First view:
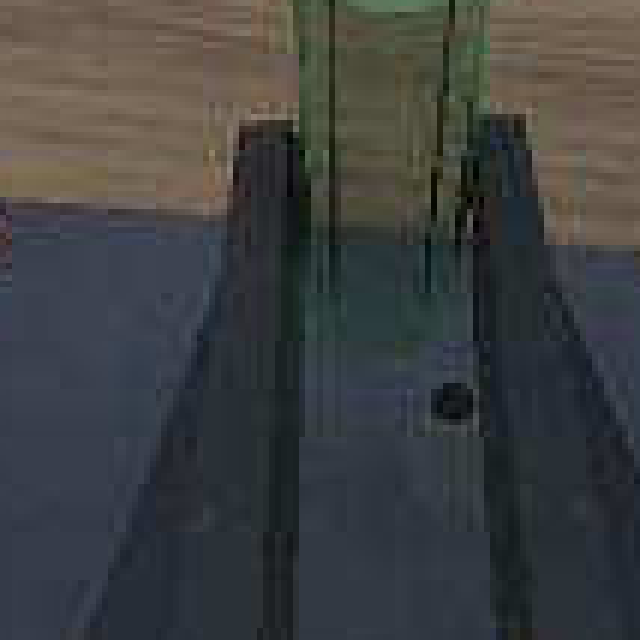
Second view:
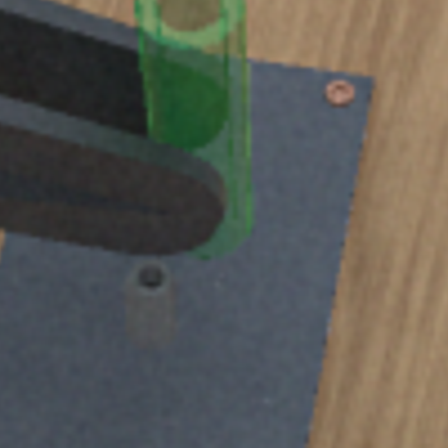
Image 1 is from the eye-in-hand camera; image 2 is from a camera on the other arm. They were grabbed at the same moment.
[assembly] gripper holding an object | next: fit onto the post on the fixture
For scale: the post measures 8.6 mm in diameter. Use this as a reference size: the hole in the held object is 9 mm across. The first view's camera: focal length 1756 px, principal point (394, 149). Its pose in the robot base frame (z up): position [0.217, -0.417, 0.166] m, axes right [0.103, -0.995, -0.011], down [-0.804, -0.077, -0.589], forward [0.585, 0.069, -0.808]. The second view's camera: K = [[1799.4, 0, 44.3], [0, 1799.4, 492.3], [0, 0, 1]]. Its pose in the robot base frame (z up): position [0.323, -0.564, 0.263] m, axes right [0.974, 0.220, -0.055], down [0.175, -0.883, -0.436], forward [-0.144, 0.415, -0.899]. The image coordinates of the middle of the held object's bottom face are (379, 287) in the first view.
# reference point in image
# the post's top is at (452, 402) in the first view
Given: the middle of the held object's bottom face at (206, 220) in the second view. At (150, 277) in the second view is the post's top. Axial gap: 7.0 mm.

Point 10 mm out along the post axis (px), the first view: (454, 348)
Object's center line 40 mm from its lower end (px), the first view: (390, 28)
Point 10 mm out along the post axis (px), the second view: (150, 241)
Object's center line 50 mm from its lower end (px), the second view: (190, 11)
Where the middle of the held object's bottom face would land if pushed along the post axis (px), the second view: (205, 245)
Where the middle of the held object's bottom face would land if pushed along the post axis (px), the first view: (380, 326)

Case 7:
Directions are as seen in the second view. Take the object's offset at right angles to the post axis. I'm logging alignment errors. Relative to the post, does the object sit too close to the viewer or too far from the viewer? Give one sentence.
It sits too far from the viewer.

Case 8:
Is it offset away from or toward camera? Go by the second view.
Away

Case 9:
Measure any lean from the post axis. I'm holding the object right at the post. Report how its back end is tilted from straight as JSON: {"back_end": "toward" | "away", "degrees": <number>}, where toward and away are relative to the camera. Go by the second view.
{"back_end": "toward", "degrees": 2}

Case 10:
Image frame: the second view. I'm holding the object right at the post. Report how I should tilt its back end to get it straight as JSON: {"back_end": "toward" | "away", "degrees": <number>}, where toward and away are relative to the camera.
{"back_end": "away", "degrees": 2}

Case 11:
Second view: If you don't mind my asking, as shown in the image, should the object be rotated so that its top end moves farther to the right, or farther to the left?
Its top end should move 4° farther to the right.

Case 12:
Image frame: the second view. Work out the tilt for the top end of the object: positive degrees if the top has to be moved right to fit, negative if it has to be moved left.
+4°

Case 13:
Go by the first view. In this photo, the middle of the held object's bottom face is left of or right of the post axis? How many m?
Left, 0.0067 m

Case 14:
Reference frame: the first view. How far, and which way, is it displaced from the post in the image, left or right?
6.7 mm left
